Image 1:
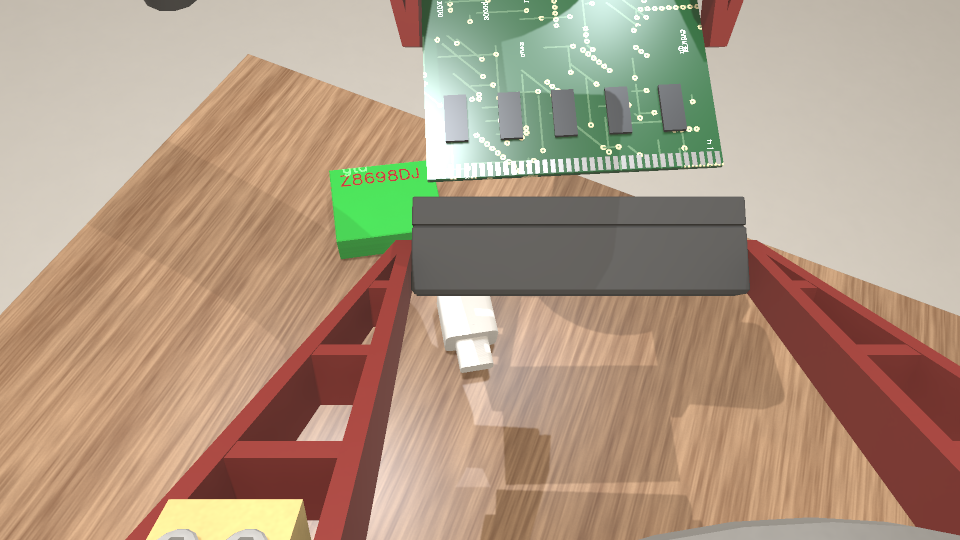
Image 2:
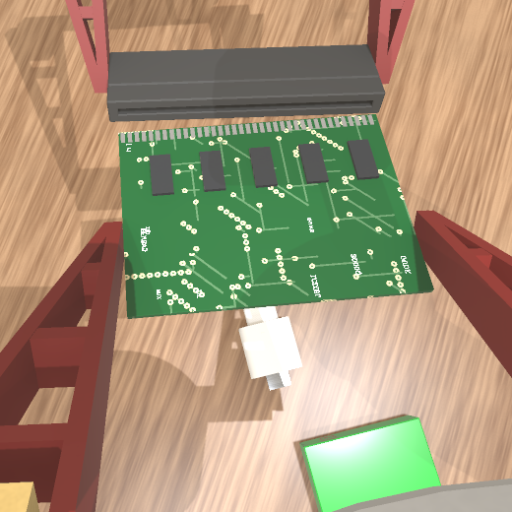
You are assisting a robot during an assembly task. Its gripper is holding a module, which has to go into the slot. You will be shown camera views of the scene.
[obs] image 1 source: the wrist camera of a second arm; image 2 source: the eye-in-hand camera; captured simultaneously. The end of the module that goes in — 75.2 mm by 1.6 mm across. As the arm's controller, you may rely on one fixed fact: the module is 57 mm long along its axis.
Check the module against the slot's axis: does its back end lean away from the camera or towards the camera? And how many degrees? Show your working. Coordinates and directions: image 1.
Leading end at [575, 174]
30 mm back along its center line: [565, 68]
If it were straight, that would be at [573, 62]
The difference has a component of 5.0 px away from the camera
At about 1.77 px/mm, that's 5.0 / 1.77 = 2.8 mm
Its back end leans asin(2.8 / 30) = 5° that way, so its leading end points towards the camera
=> Away, 5°
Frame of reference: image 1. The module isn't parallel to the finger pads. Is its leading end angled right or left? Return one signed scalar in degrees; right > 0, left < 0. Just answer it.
3
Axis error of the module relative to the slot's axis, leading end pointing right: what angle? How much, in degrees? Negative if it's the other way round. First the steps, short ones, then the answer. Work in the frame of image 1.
Leading end at [575, 174]
30 mm back along its center line: [565, 68]
If it were straight, that would be at [573, 62]
The difference has a component of 8.1 px left
At about 3.85 px/mm, that's 8.1 / 3.85 = 2.1 mm
Its back end leans asin(2.1 / 30) = 4° that way, so its leading end points right
=> 4
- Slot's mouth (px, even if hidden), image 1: [576, 200]
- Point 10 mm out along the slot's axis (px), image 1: [575, 161]
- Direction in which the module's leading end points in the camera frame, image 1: [0.05, 0.97, -0.23]
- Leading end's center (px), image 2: [248, 124]
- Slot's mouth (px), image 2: [245, 108]
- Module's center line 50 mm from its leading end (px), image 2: [277, 278]
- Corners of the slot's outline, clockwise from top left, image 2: [122, 109], [369, 101], [367, 106], [122, 114]
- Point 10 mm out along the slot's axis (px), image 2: [249, 131]
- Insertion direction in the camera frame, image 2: [-0.04, -0.82, 0.58]
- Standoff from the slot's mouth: 6.8 mm
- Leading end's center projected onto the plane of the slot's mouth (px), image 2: [245, 108]
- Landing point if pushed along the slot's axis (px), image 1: [576, 200]
